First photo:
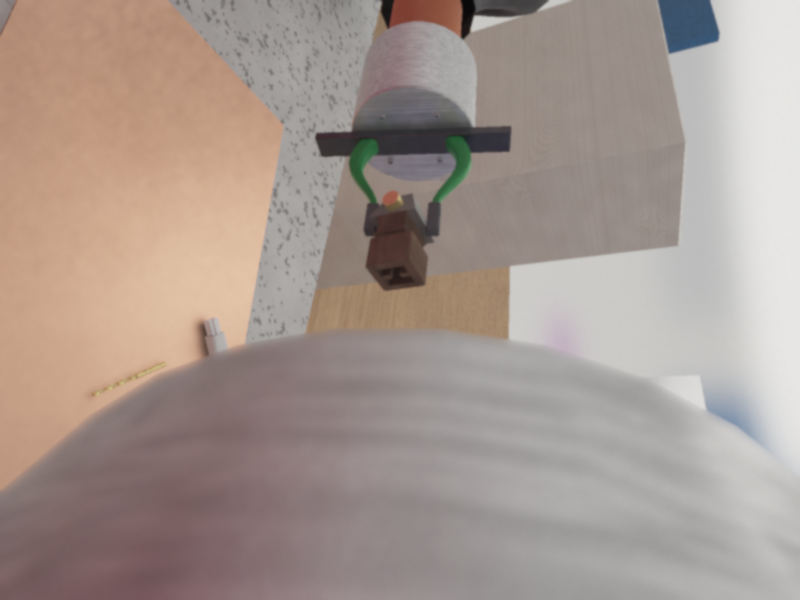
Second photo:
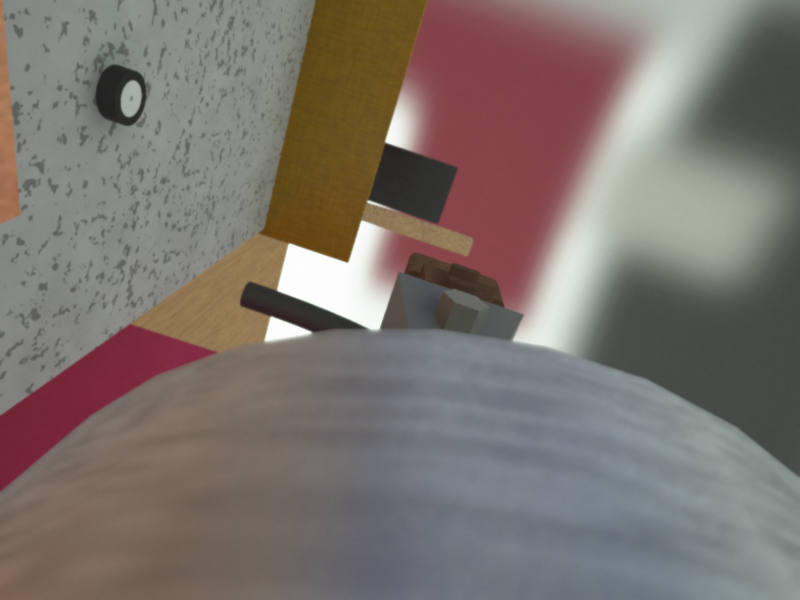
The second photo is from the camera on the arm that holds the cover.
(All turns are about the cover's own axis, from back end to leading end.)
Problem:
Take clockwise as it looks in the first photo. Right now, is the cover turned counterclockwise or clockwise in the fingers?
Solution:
Counterclockwise
